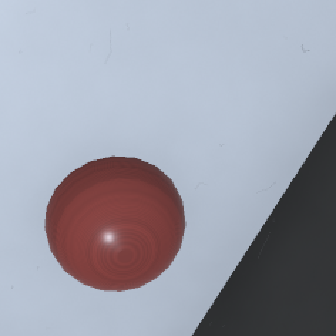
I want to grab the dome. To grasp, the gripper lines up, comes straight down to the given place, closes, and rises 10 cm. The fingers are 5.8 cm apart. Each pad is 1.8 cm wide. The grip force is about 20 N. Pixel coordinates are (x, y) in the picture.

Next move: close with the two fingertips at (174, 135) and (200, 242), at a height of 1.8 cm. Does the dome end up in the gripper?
No.
